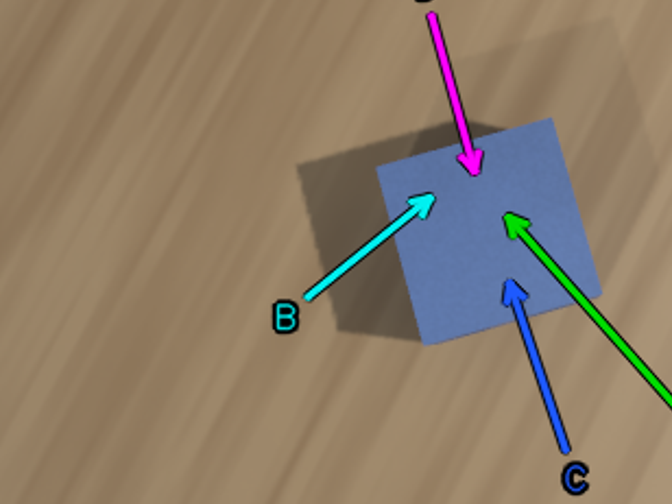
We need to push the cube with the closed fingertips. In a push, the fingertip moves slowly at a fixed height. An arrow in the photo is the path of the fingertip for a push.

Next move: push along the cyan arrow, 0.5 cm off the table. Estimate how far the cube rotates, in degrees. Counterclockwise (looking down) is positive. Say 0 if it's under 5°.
-27
